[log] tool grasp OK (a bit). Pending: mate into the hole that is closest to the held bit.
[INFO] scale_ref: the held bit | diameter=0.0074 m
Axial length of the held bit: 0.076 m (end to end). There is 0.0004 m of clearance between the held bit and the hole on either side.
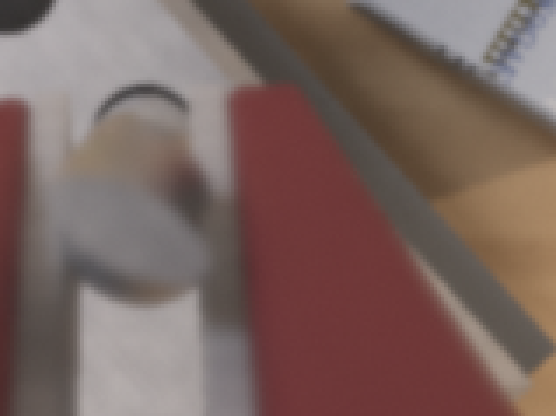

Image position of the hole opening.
(145, 138)
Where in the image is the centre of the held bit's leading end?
(145, 148)
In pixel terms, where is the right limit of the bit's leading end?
(188, 148)
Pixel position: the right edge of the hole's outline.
(200, 139)
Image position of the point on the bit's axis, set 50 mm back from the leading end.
(135, 191)
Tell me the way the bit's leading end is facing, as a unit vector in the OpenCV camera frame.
[0.04, 0.02, 1.00]
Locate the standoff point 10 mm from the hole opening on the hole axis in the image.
(144, 144)
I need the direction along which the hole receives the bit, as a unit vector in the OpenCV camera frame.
[0.04, 0.02, 1.00]
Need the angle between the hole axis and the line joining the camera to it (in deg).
2°
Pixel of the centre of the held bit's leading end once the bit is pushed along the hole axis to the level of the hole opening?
(147, 140)
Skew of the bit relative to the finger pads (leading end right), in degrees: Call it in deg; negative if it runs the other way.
0
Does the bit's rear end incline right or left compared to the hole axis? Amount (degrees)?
0°
